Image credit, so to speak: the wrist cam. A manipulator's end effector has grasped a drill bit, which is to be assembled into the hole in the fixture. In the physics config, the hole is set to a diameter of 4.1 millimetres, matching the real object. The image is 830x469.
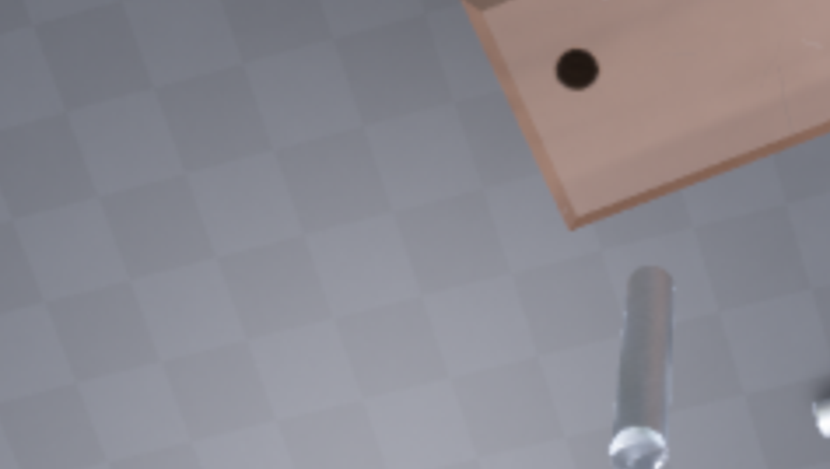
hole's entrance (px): (577, 69)
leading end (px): (651, 285)
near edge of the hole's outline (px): (578, 49)
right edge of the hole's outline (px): (598, 71)
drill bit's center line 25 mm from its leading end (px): (640, 430)
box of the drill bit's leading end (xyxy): [627, 263, 675, 307]
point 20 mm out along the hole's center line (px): (566, 143)
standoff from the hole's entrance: 36.5 mm
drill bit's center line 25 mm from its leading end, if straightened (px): (645, 433)
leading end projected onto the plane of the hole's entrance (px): (657, 128)
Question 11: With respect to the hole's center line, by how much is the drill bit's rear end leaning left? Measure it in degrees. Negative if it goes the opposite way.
1
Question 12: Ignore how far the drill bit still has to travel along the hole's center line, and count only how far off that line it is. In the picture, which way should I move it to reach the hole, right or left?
left
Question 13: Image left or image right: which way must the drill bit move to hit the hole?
Image left
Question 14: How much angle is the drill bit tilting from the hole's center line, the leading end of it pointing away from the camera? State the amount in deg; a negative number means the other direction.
0
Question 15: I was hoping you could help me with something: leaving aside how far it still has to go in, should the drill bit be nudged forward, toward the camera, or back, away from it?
forward
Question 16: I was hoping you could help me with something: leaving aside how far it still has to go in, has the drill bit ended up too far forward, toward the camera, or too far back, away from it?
back
